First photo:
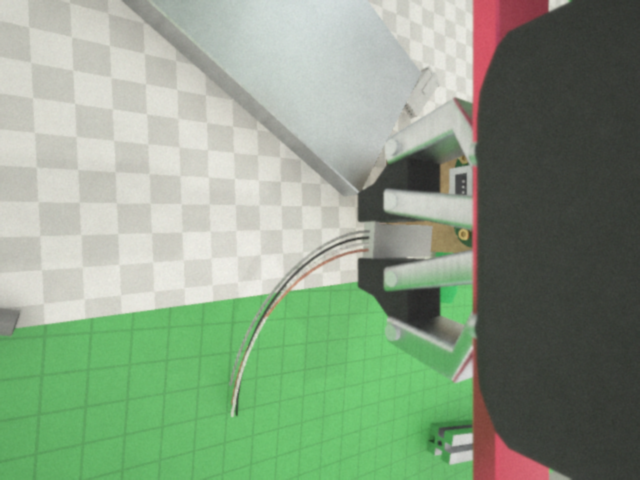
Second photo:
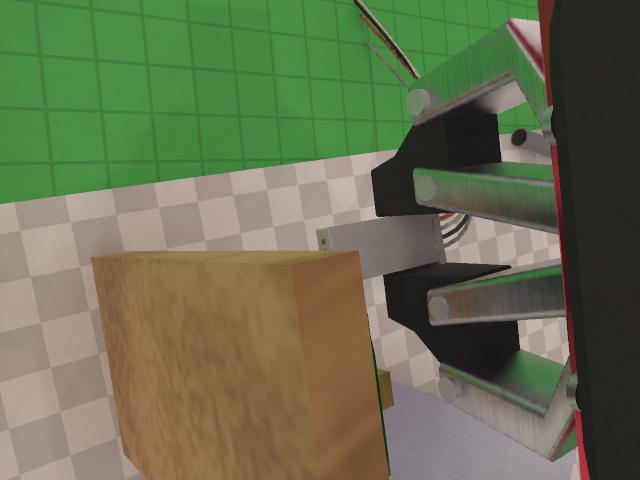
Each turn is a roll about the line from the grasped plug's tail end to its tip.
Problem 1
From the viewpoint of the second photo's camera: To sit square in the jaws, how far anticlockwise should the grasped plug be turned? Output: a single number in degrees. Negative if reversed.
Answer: -5
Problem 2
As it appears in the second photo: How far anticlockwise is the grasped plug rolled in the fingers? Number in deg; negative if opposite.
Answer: 5
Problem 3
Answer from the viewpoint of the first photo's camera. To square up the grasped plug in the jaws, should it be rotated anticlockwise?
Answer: yes
